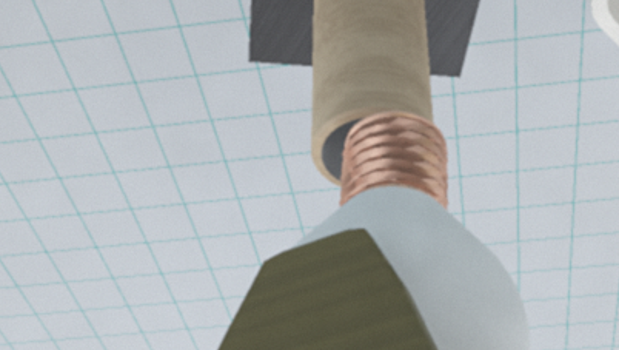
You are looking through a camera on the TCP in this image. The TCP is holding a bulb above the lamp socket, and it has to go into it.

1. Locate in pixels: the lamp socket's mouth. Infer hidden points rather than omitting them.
(373, 154)
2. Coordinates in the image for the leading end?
(395, 145)
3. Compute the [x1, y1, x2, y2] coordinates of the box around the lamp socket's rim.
[321, 116, 425, 188]
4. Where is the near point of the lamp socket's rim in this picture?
(371, 116)
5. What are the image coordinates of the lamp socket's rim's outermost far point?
(375, 188)
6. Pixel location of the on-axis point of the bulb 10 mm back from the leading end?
(393, 210)
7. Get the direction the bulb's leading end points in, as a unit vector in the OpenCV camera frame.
[0.06, -0.77, 0.63]
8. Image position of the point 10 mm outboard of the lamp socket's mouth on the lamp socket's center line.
(375, 218)
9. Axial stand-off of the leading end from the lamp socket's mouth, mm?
3 mm
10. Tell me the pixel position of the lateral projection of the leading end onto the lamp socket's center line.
(373, 174)
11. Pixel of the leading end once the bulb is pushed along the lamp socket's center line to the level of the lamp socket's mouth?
(394, 125)
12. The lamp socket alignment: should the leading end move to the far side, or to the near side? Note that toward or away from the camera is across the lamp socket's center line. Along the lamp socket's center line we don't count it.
far side
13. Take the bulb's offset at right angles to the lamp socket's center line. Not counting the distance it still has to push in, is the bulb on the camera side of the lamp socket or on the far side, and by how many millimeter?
On the camera side, 5 mm.
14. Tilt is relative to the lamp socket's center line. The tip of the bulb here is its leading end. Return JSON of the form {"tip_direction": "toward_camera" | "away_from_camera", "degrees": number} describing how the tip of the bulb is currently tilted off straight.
{"tip_direction": "away_from_camera", "degrees": 2}
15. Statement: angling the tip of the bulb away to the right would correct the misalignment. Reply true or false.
false
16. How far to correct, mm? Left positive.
3 mm
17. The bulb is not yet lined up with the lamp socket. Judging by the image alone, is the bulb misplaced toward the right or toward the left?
Toward the right
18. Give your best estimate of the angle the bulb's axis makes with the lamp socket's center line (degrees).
4
